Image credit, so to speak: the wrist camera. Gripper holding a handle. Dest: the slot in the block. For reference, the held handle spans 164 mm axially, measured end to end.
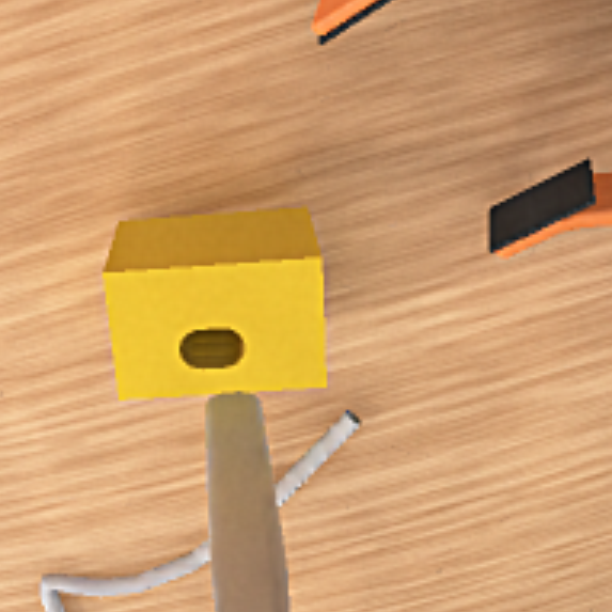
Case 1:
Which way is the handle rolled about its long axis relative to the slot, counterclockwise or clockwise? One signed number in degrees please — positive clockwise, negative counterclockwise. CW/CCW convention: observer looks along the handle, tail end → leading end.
1
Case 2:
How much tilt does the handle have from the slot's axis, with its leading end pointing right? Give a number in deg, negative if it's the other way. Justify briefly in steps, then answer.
Leading end at (232, 400)
50 mm back along its center line: (244, 526)
If it were straight, that would be at (234, 541)
The difference has a component of 10.6 px right
At about 6.04 px/mm, that's 10.6 / 6.04 = 1.8 mm
Its tail end leans asin(1.8 / 50) = 2° that way, so its leading end points left
So: -2
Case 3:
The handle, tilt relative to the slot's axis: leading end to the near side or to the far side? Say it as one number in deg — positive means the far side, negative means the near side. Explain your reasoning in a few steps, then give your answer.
If it were straight, the handle would be seen about 28° from end-on
It's seen about 25° from end-on
Its tail end leans 28 - 25 = 3° to the near side, so its leading end points to the far side
So: 3
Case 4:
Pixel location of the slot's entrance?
(212, 348)
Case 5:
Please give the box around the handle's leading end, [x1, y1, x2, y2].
[215, 391, 249, 410]
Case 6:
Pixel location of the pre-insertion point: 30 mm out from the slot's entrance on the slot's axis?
(210, 411)
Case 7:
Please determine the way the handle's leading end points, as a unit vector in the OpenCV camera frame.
[0.05, -0.30, 0.95]
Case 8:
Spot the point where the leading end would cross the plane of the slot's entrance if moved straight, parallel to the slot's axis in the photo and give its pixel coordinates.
(231, 352)
